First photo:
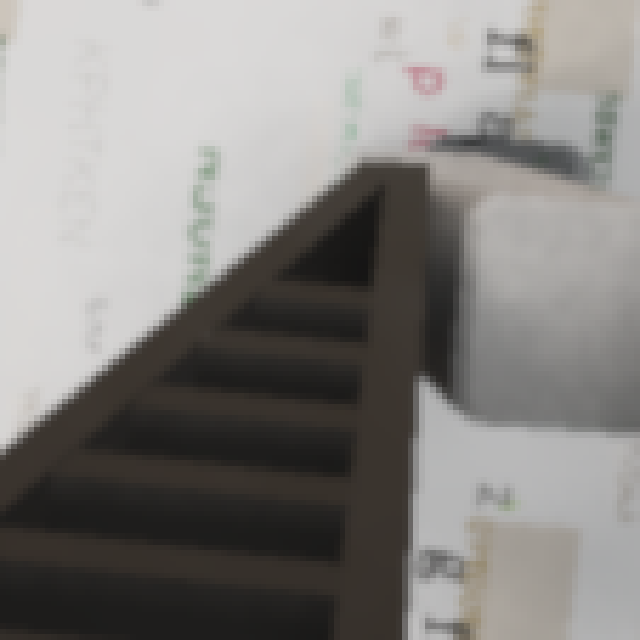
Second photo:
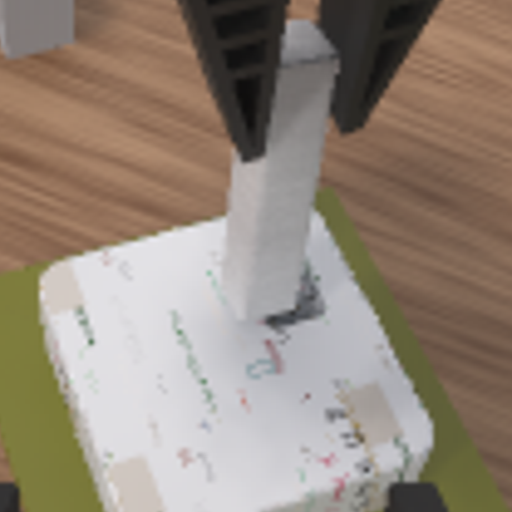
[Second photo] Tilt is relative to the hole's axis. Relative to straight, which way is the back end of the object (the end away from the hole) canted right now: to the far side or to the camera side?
Far side
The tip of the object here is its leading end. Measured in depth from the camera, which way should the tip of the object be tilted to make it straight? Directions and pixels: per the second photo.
Away from the camera
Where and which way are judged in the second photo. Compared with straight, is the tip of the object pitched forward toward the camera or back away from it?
The tip is pitched forward toward the camera.
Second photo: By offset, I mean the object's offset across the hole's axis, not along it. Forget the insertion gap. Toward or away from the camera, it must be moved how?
Away from the camera
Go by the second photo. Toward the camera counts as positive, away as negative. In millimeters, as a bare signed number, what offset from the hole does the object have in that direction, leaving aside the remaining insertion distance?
4.1
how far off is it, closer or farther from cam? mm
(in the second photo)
closer, 4.1 mm
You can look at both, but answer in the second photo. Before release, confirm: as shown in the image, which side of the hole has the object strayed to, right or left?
Left
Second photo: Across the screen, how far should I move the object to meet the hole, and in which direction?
6.2 mm to the right
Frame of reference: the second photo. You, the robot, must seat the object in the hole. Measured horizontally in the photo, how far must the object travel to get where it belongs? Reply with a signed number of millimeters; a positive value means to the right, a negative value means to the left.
+6.2 mm
